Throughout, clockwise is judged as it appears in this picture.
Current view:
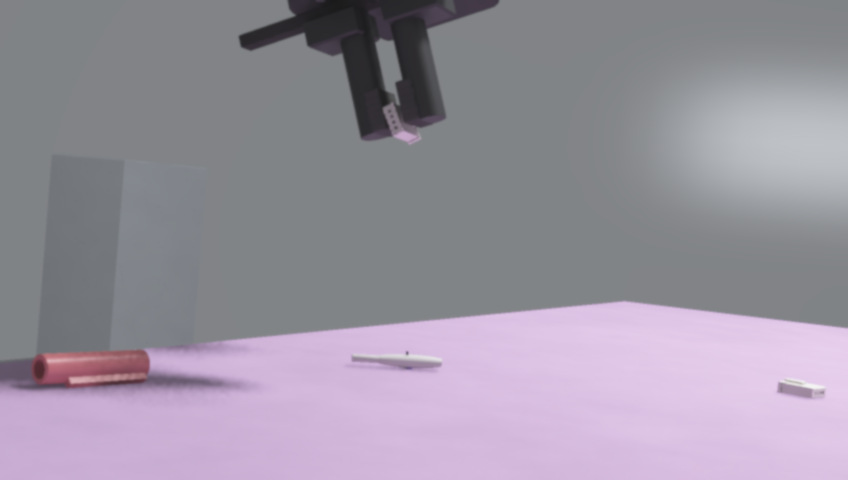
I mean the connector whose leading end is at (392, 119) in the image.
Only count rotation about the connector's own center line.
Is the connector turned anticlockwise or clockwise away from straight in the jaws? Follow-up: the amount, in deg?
Anticlockwise, 10°

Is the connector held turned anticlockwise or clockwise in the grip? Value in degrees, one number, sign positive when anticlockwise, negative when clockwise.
+10
